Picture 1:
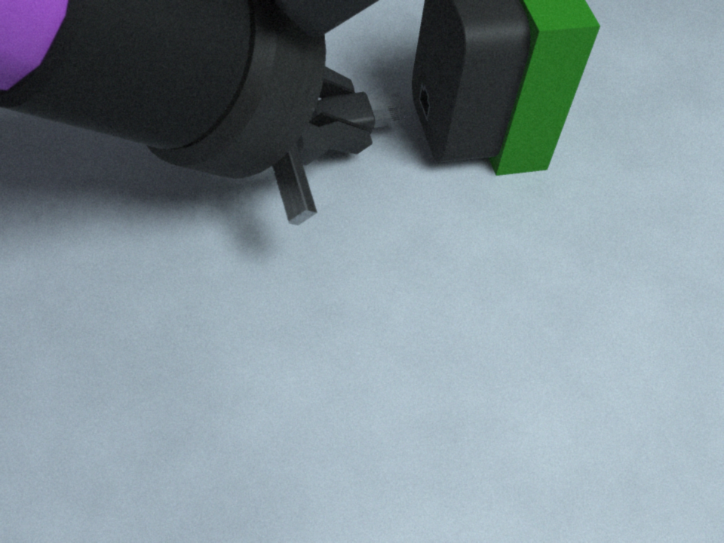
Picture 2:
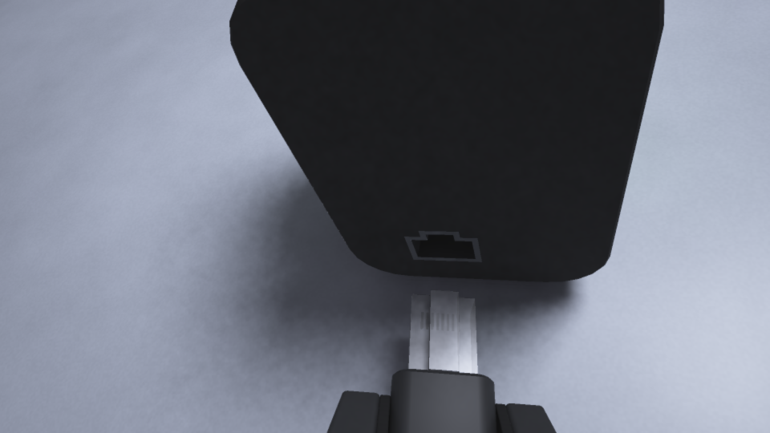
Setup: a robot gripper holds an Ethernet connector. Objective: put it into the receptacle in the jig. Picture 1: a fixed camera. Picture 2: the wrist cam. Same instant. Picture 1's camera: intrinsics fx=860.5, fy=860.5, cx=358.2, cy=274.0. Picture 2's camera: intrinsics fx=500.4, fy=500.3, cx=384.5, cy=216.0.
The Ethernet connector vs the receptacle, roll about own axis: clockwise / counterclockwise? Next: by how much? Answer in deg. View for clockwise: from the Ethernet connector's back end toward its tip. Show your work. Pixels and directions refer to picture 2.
Across its tip, its midline runs from [411, 301] to [472, 305]
Matched to the receptacle, that would run from [412, 304] to [472, 302]
So it's rolled about 14° clockwise
Answer: Clockwise, 14°

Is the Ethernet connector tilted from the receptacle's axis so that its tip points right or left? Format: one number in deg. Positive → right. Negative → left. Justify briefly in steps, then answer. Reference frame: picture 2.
Tip at [441, 303]
20 mm back along its center line: [440, 412]
If it were straight, that would be at [428, 412]
The difference has a component of 12.2 px right
At about 6.02 px/mm, that's 12.2 / 6.02 = 2.0 mm
Its back end leans asin(2.0 / 20) = 6° that way, so its tip points left
Answer: -6

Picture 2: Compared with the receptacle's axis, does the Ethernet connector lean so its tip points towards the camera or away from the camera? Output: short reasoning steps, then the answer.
If it were straight, the Ethernet connector would be seen about 67° from end-on
It's seen about 64° from end-on
Its back end leans 67 - 64 = 3° towards the camera, so its tip points away from the camera
Answer: Away
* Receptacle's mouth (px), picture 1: [424, 102]
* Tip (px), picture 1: [400, 108]
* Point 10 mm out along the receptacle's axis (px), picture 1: [402, 104]
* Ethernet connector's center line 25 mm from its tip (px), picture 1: [346, 116]
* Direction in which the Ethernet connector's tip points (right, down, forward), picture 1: [0.94, -0.19, 0.28]
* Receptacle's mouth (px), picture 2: [443, 249]
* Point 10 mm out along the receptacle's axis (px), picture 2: [437, 295]
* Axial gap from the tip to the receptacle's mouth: 11.0 mm
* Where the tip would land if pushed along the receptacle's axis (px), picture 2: [448, 253]
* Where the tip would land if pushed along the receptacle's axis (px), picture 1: [424, 105]
